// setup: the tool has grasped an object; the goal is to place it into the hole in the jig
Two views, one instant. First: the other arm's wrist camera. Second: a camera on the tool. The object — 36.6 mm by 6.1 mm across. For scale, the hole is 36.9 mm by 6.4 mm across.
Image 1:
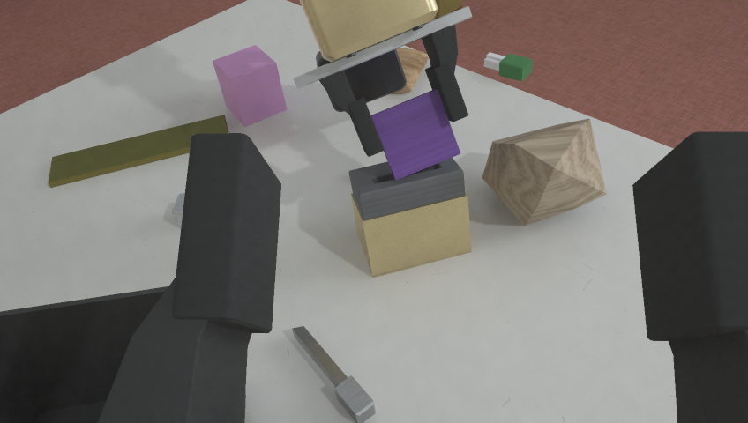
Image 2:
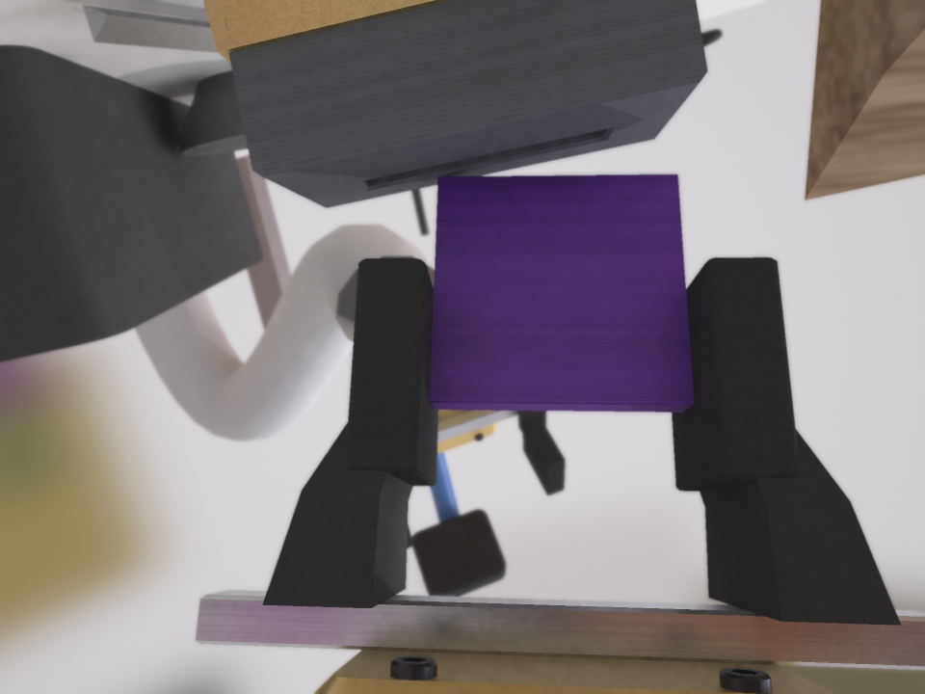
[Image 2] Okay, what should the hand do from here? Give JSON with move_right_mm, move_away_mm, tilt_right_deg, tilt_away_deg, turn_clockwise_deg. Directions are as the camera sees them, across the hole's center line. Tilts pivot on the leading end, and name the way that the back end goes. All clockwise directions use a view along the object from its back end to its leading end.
{"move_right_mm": -10.1, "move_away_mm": -6.9, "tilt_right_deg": 9, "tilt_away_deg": 19, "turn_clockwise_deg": -3}
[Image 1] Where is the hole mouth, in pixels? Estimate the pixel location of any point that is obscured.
(406, 172)
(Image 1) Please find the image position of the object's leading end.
(427, 166)
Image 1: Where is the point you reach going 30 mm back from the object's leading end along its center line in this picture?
(407, 112)
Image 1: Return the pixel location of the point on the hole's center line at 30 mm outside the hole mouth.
(399, 121)
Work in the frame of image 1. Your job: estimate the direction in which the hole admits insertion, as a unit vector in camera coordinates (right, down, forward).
[0.14, 0.84, 0.53]
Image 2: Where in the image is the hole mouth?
(483, 160)
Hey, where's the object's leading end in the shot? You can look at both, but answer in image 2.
(555, 184)
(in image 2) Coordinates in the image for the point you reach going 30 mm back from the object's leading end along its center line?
(557, 369)
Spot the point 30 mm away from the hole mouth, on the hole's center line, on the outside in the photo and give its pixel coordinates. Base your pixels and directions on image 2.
(520, 358)
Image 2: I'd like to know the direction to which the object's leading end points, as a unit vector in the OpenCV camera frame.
[0.02, -0.96, 0.26]
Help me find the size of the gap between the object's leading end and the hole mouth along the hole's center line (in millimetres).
4.4 mm
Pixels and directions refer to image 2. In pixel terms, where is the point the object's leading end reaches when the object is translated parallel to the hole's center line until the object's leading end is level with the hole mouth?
(550, 156)
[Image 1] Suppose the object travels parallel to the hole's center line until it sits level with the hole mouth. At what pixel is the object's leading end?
(428, 173)
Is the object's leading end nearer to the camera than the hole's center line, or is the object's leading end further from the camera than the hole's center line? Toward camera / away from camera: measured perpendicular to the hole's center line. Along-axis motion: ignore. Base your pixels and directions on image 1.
nearer
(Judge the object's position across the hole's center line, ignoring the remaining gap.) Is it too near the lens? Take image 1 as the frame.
Yes
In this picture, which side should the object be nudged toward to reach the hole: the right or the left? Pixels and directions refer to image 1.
It should be nudged toward the left.
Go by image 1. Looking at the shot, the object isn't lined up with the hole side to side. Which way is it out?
Right
